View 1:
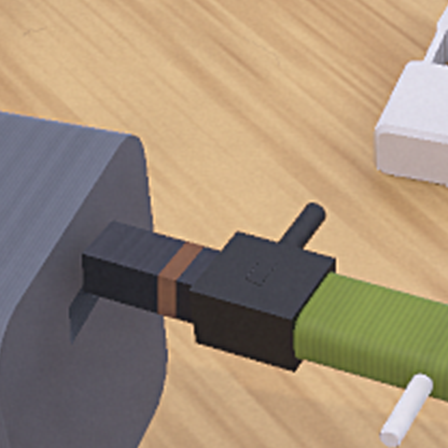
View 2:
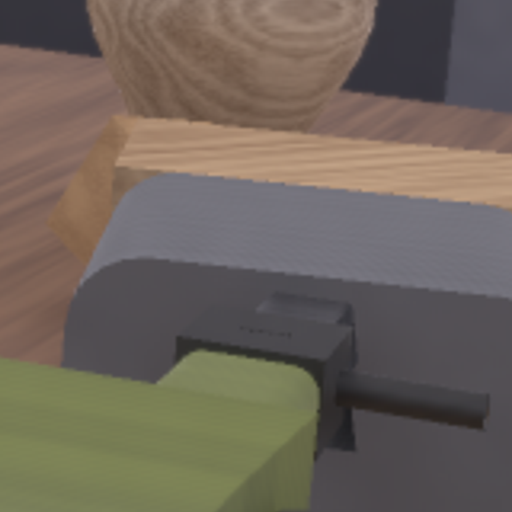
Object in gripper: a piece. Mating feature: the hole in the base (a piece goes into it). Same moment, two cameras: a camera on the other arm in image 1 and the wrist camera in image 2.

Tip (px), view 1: (99, 253)
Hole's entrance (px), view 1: (83, 305)
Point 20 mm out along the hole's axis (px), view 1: (274, 341)
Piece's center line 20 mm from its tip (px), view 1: (285, 306)
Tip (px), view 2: (311, 324)
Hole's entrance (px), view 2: (306, 416)
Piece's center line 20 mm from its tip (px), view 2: (255, 387)
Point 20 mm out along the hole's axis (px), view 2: (299, 504)
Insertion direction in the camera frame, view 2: [0.22, -0.14, 0.97]
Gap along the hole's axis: 2.7 mm
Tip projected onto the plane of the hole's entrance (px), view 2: (311, 315)
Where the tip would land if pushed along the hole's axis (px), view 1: (72, 248)
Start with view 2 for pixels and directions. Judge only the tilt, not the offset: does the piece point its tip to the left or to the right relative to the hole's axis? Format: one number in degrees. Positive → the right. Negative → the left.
+9.1
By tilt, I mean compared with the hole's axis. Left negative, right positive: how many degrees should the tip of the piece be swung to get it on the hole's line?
-9.1°
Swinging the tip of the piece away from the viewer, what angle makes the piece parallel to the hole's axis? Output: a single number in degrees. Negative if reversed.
-1.7
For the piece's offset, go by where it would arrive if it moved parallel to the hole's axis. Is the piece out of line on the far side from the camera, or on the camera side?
On the camera side, 7.7 mm.
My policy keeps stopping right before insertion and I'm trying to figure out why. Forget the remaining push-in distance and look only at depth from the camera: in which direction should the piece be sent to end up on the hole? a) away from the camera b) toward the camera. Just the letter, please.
a
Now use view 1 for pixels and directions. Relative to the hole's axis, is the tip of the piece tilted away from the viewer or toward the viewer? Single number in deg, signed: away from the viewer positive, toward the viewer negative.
+7.7
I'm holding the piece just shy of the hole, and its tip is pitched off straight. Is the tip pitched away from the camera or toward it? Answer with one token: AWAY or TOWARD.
AWAY
